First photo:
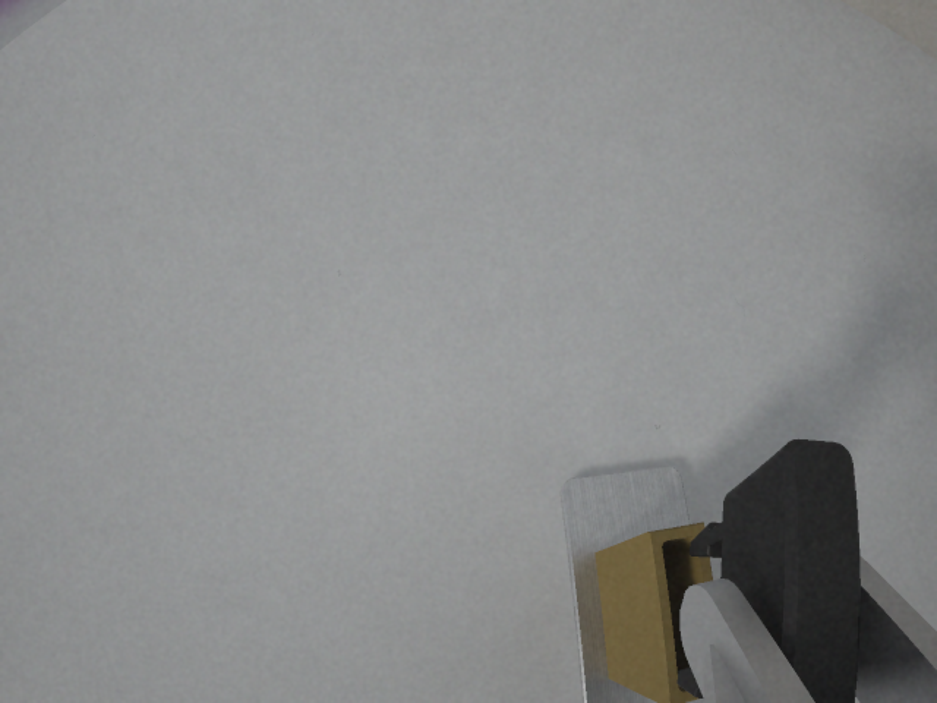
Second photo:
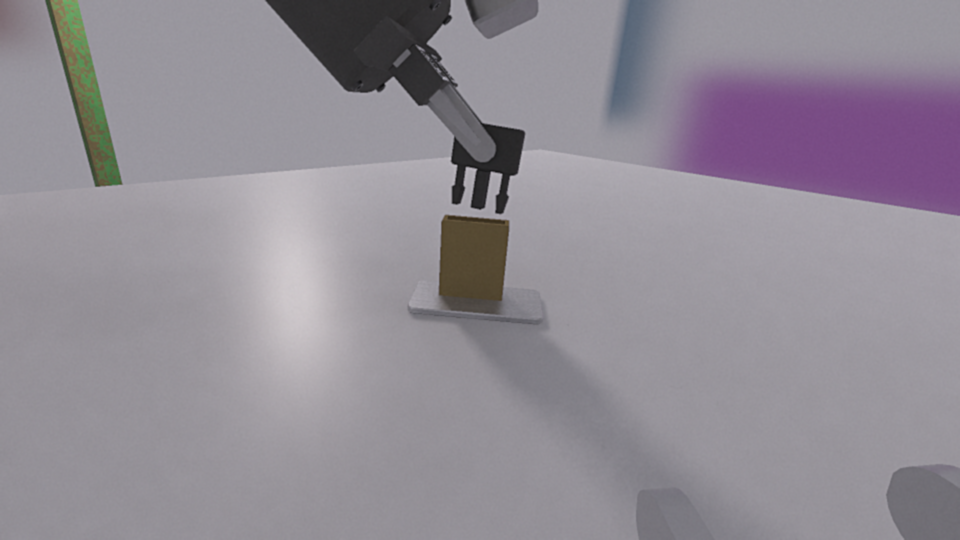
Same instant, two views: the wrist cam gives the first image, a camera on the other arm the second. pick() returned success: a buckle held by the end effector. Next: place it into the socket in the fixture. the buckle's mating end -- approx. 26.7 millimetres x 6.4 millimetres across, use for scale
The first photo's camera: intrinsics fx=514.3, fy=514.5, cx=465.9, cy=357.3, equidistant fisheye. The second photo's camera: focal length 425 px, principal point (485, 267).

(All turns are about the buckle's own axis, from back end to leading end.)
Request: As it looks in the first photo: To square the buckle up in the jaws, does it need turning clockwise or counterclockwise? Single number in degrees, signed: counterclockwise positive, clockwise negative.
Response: 15
